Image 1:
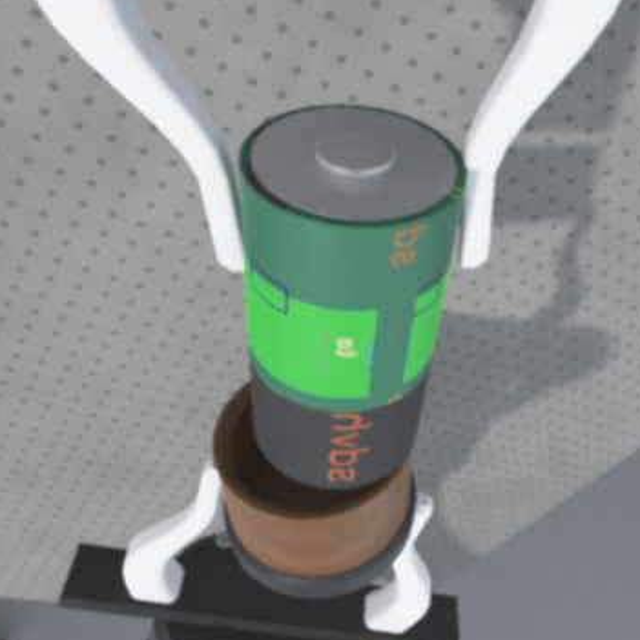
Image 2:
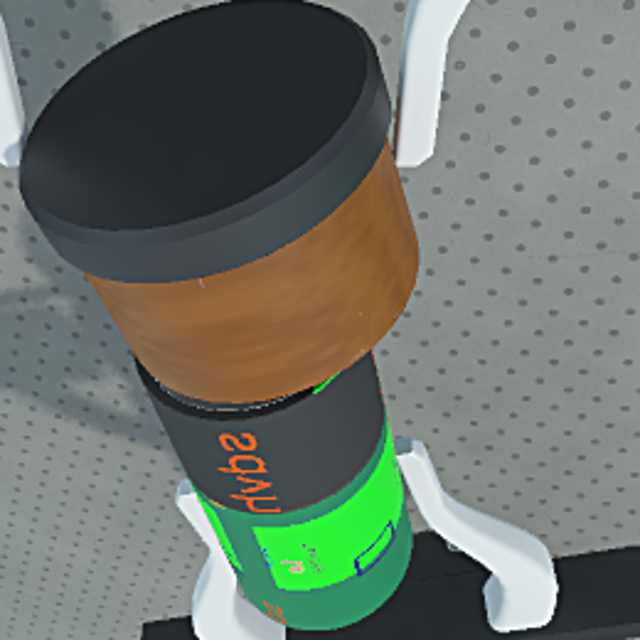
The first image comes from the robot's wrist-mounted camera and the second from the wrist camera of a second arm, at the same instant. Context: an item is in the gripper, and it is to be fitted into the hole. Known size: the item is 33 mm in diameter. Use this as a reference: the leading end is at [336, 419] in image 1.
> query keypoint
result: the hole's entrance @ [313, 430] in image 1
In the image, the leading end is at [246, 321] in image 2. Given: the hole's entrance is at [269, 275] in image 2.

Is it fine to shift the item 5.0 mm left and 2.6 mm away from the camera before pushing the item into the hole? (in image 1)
Not yet. Swing the item's tail end 5.2° left, pivoting on its leading end. Then make that move, and slide it straight in.
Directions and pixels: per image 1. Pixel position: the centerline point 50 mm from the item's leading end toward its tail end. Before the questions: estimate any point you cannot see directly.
[350, 219]
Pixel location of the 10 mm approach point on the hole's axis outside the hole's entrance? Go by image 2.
[290, 321]
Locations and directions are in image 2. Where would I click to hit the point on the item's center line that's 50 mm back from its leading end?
[310, 508]
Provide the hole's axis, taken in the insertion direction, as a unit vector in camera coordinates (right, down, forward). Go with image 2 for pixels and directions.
[-0.29, -0.72, -0.64]
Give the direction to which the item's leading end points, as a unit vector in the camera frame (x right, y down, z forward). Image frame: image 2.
[-0.20, -0.73, -0.65]
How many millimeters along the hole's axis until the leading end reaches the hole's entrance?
6.2 mm
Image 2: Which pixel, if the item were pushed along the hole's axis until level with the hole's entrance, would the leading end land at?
[231, 292]
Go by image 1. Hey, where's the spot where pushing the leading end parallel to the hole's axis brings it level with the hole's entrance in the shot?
[338, 437]
